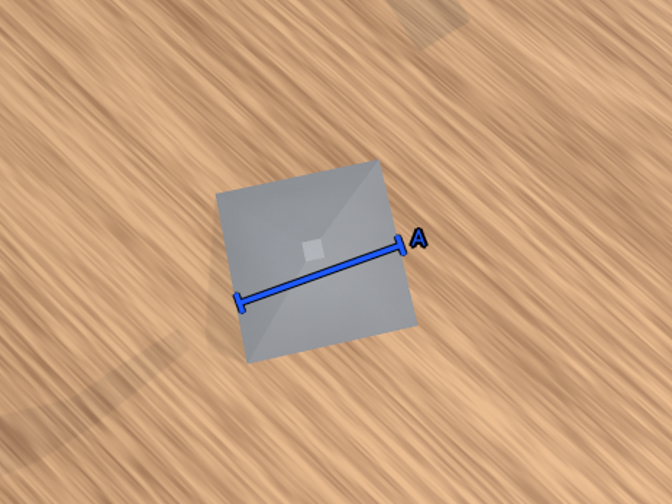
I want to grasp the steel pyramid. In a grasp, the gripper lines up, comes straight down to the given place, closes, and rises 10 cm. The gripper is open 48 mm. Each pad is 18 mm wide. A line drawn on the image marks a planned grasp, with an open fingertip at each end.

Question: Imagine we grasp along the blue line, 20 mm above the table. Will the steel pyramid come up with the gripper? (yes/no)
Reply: no
